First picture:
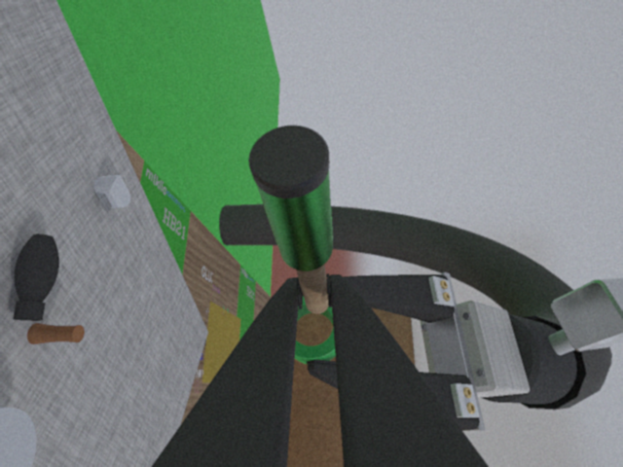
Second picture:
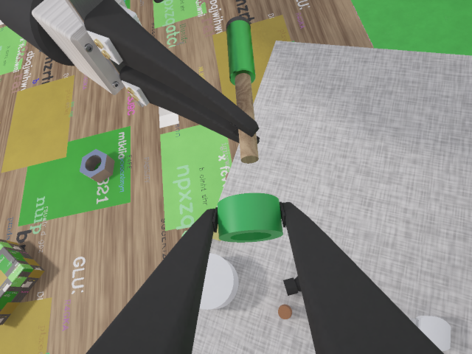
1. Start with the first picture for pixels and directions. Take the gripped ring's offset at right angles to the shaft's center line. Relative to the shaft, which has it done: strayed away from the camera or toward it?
toward
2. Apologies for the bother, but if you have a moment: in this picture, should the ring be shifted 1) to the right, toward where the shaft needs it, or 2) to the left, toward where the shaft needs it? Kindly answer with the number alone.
1
